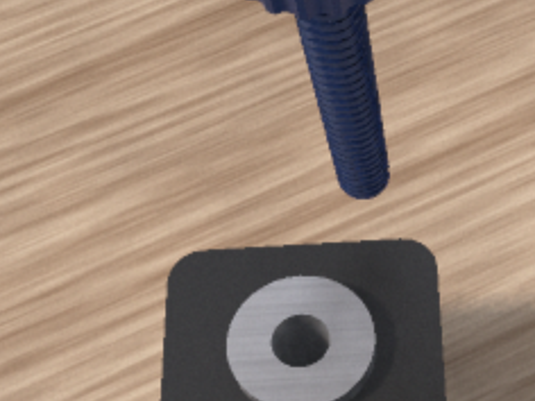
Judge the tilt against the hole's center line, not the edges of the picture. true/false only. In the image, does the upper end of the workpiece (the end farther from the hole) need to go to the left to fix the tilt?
false

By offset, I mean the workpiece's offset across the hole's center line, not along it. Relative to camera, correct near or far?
Near

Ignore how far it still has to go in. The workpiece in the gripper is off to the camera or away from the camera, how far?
Away from the camera, 19.6 mm.

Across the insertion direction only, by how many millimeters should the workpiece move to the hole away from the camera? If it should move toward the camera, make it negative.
-19.6 mm

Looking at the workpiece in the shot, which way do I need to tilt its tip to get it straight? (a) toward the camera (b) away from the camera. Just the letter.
a

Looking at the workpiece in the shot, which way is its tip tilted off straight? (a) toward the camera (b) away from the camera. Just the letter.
b

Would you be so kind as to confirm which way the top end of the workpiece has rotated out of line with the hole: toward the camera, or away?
Toward

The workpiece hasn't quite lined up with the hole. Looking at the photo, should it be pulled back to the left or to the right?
It should be pulled back to the left.
